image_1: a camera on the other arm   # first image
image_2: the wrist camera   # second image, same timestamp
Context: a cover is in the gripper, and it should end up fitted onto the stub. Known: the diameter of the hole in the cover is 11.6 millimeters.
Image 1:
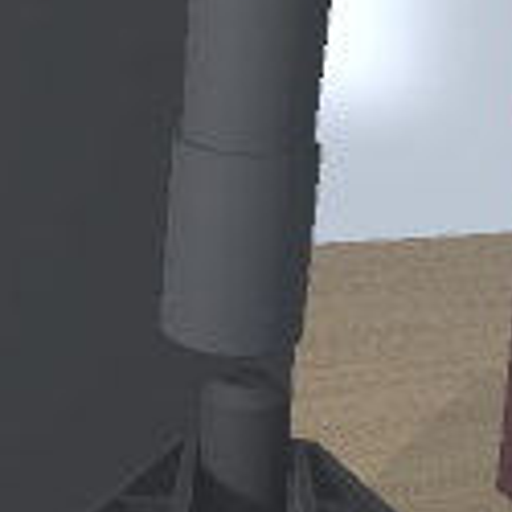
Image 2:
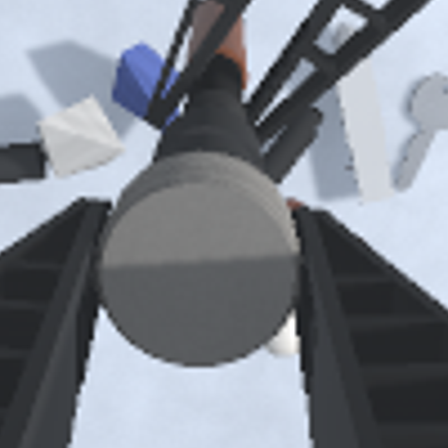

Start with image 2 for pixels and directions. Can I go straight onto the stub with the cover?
No. Tilt the cover's tail end 6 degrees down in the image, pivoting on its leading end. Shift the cover 0.9 mm right and 5.0 mm up in the image. Then guide it straight on.
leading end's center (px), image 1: [231, 330]
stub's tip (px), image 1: [246, 378]
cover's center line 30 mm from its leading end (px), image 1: [252, 91]
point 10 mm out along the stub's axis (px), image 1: [249, 299]
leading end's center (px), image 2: [208, 156]
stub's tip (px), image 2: [214, 121]
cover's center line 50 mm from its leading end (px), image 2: [202, 222]
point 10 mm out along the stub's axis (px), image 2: [213, 136]
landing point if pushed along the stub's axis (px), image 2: [208, 149]
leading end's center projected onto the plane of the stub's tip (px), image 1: [231, 365]
